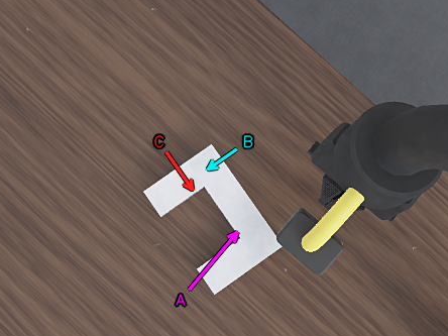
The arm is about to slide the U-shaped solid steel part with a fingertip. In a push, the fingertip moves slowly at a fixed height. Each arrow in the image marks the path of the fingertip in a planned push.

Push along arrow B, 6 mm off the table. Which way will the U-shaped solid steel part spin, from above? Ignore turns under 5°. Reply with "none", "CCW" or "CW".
CCW

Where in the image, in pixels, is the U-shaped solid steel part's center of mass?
(218, 214)

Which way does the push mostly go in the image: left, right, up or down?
left
